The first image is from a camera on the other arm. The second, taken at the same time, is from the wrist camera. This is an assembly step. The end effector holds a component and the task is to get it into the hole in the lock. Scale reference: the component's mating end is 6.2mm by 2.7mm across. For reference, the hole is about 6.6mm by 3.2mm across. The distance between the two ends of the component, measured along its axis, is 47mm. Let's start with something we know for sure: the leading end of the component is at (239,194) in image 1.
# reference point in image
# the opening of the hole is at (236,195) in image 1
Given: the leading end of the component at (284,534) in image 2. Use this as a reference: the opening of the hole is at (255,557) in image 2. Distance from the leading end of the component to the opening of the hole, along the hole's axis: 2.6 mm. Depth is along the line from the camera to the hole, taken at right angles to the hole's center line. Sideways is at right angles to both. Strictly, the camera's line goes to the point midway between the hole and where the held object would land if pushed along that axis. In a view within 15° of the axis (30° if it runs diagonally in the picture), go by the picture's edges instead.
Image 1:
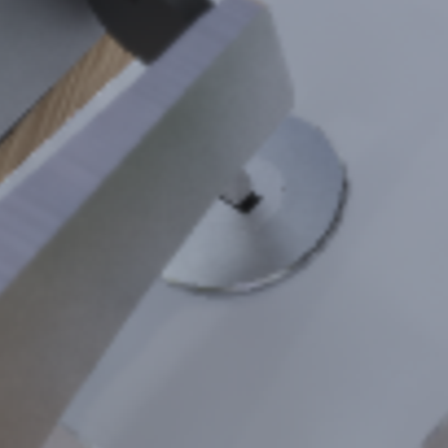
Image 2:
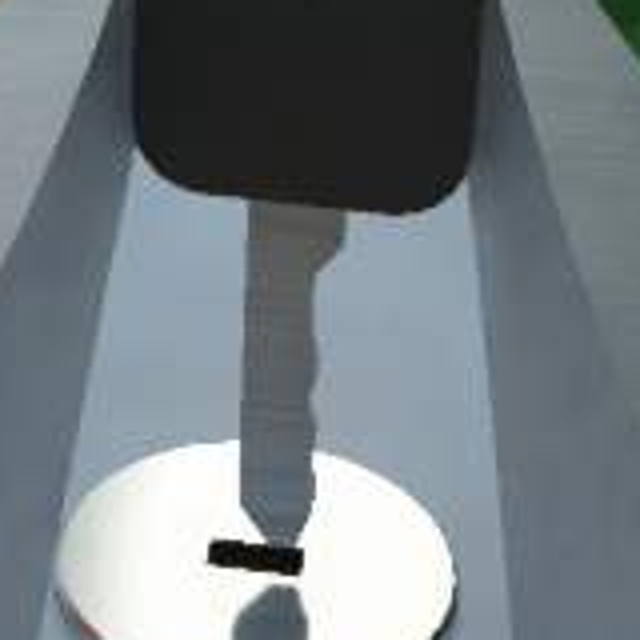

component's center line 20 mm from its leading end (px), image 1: (195,101)
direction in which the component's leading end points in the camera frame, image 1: [0.07, 0.61, 0.79]
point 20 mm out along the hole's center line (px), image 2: (265,302)
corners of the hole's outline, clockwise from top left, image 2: (210,537), (306,549), (301,578), (204,566)
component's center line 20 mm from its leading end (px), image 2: (295,275)
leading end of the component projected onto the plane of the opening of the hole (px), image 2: (282,566)
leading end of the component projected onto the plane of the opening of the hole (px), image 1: (244,205)

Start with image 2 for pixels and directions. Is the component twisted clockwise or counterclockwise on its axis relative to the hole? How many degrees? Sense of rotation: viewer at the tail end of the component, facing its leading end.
1° clockwise

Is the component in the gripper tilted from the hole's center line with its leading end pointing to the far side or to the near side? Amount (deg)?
0°

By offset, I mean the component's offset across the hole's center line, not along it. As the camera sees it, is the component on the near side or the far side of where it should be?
the near side

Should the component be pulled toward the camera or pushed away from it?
pushed

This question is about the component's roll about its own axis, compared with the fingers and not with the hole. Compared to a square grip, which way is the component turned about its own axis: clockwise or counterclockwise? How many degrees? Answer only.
6° clockwise

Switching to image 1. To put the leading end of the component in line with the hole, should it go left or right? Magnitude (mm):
0.3 mm left
